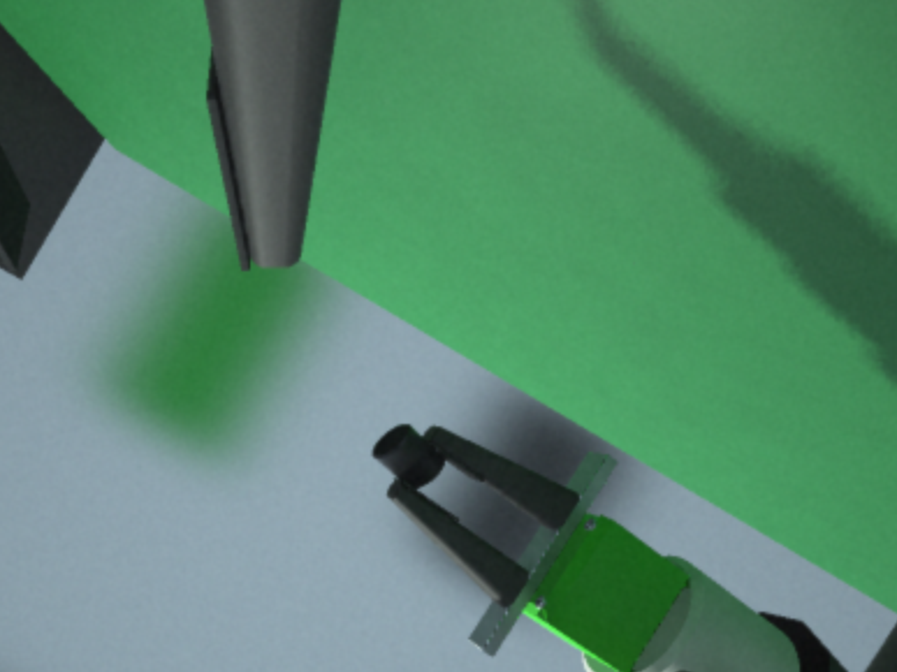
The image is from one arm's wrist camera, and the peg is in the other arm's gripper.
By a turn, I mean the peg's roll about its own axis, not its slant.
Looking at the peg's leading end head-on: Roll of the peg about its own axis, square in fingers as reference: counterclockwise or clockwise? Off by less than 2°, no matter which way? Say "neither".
clockwise
